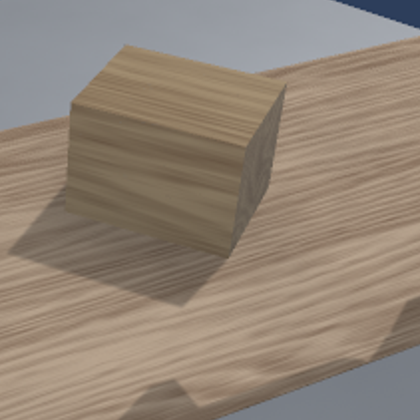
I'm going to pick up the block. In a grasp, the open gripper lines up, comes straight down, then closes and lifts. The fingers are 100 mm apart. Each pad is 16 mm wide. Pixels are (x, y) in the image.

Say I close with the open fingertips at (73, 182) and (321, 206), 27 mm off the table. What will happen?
It slips out as the fingers close.
